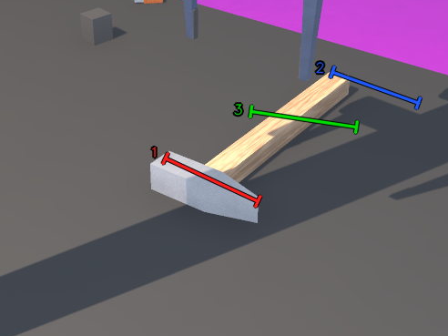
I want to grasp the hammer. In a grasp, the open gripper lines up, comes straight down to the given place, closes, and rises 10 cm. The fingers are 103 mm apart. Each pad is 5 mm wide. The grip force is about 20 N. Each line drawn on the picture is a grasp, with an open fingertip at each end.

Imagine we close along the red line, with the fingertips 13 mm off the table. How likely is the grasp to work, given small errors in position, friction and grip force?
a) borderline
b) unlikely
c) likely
c
